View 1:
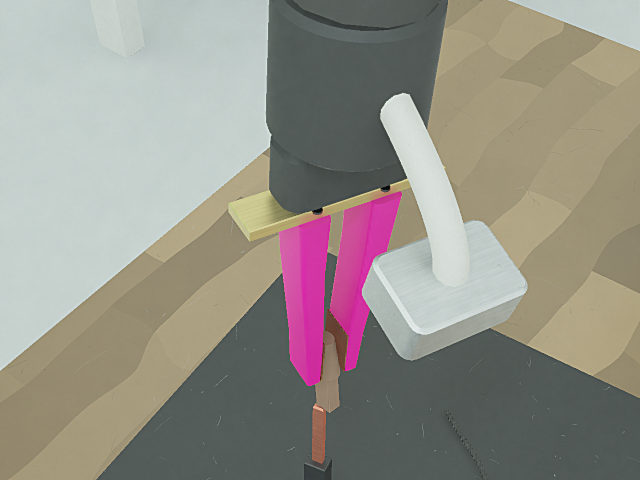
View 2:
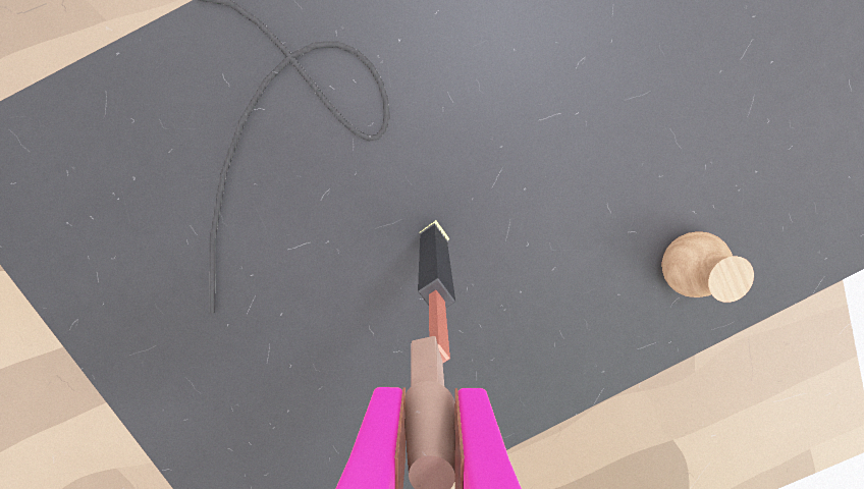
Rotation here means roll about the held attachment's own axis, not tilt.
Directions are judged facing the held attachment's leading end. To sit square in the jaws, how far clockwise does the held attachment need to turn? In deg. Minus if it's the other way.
-14.0
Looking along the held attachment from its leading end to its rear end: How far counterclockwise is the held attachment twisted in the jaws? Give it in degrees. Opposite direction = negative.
-14.0
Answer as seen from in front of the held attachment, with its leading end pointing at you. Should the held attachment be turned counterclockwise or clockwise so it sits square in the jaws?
counterclockwise
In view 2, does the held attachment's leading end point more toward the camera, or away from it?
away
